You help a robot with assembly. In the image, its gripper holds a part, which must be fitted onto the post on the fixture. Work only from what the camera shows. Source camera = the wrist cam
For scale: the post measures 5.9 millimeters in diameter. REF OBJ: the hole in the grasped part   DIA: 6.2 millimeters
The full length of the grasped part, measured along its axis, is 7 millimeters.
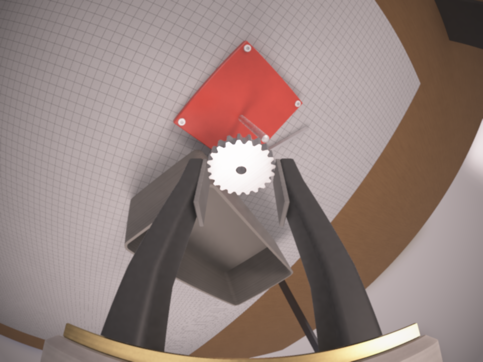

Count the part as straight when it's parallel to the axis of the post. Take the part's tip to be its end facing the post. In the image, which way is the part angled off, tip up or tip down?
Tip up
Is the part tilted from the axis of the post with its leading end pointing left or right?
right
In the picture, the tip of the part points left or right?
right
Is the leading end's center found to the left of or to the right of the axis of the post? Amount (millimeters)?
left, 29.0 mm
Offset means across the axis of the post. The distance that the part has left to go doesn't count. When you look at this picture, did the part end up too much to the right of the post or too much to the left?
left
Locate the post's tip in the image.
(266, 139)
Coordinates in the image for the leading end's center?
(241, 162)
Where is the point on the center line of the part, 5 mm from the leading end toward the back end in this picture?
(241, 167)
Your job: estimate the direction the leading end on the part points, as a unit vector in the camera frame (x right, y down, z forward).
[0.00, -0.66, 0.75]
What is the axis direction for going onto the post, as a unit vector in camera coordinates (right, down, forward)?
[-0.31, -0.52, 0.80]
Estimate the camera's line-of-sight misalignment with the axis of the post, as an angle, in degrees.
33°
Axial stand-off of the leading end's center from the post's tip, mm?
30.0 mm
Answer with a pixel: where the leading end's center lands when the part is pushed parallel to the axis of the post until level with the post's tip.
(227, 143)
